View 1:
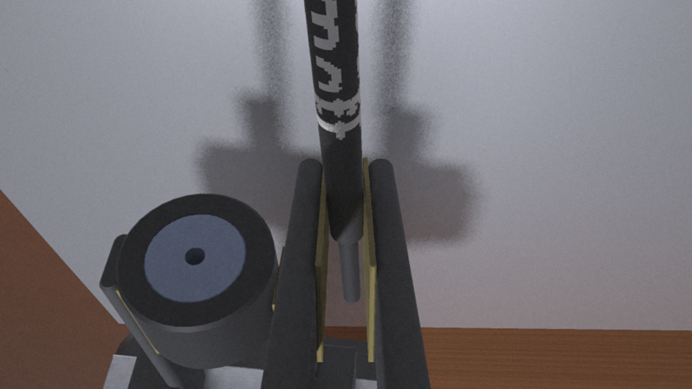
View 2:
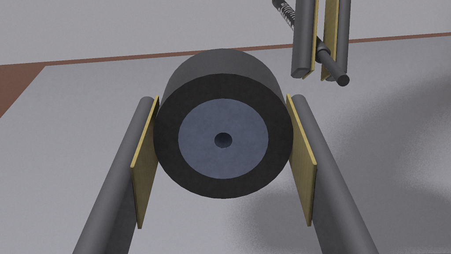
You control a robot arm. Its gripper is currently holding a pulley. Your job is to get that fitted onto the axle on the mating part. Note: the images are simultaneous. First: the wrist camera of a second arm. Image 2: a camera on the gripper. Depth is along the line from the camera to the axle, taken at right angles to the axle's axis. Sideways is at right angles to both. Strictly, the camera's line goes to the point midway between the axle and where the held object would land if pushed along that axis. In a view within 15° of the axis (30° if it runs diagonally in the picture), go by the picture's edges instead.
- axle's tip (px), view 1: (352, 295)
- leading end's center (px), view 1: (194, 256)
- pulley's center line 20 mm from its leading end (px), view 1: (212, 298)
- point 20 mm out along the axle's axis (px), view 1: (354, 334)
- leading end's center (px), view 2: (222, 105)
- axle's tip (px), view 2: (343, 80)
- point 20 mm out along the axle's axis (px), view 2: (367, 109)
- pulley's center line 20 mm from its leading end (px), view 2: (223, 138)
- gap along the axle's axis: 0.6 mm
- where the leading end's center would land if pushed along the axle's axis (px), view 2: (222, 104)
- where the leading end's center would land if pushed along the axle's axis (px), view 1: (194, 254)

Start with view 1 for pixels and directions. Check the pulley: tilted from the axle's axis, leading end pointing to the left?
no

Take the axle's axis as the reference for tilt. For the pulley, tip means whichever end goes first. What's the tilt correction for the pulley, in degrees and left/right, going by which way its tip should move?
2° left

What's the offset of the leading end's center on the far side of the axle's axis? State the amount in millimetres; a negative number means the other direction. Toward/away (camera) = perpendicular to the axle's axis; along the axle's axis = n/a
+19.2

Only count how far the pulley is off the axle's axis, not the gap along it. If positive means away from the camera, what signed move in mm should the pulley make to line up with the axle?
-19.2 mm
